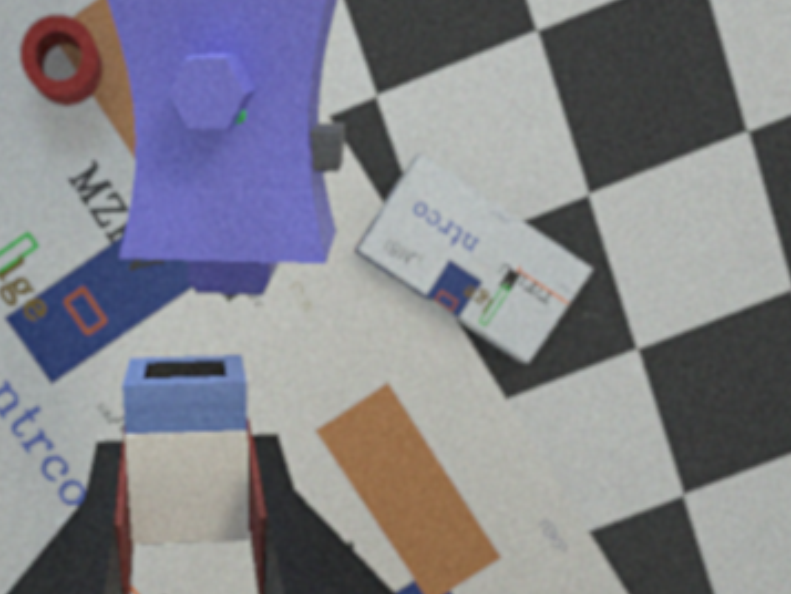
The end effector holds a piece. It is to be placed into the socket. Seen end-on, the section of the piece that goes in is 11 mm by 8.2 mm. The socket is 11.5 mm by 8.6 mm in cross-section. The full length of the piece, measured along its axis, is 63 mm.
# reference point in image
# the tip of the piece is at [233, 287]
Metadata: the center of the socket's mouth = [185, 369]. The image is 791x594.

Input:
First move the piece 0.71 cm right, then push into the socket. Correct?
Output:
No. That move goes the wrong way. Swing the piece's tail end 6 degrees to the far side, pivoting on its tip. Turn it 13 degrees counterclockwise, as seen from its tail end. Shift the piece 0.71 cm left. Then push it straight in.
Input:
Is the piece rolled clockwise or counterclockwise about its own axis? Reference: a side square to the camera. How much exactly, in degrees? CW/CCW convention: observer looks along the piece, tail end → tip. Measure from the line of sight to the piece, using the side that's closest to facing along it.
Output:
Clockwise, 11 degrees
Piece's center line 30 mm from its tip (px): [229, 48]
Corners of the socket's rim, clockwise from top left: [146, 362], [224, 359], [226, 376], [142, 379]
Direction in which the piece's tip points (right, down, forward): [0.03, 0.90, 0.43]
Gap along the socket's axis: 1.14 cm
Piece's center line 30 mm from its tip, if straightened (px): [229, 48]
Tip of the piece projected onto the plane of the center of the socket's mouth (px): [235, 367]
